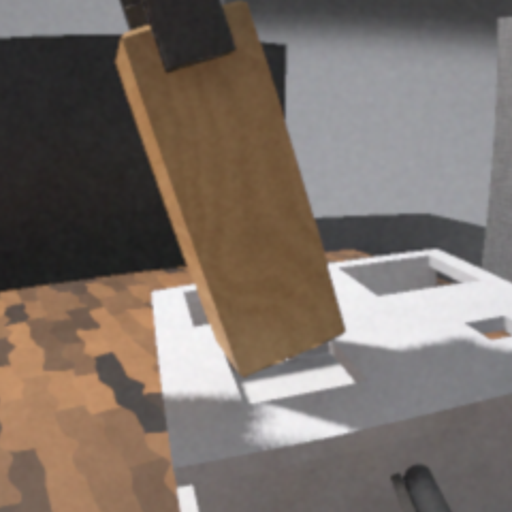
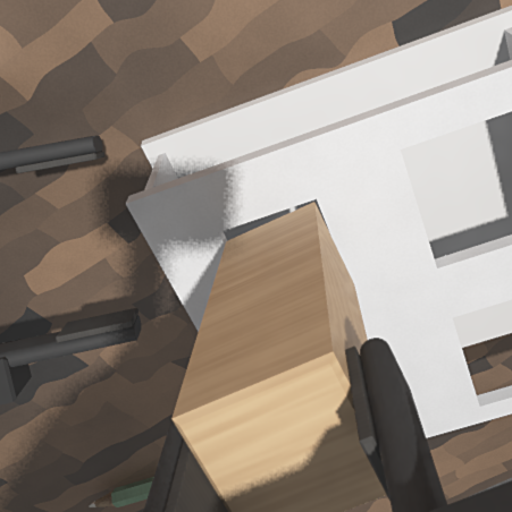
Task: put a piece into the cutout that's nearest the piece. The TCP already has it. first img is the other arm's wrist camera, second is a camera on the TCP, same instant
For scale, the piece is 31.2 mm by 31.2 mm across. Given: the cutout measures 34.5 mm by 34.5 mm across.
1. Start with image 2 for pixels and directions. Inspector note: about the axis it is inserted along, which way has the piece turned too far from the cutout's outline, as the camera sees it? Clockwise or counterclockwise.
counterclockwise

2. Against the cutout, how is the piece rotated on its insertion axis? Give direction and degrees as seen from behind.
Anticlockwise 5°

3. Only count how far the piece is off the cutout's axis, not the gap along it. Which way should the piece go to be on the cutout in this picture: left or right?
left

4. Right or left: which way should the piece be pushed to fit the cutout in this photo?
It should be pushed to the left.

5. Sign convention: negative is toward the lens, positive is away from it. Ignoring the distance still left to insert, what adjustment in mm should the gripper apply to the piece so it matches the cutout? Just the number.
3.2

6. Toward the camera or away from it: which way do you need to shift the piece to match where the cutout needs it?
Away

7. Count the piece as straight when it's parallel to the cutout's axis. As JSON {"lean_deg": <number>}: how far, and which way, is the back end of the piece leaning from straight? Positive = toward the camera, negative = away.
{"lean_deg": 12}

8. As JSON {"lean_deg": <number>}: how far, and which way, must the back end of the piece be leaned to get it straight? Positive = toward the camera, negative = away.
{"lean_deg": -12}

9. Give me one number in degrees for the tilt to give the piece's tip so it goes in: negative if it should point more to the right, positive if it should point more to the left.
+2°

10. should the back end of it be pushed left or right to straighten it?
right

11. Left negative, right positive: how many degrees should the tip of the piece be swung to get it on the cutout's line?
-2°
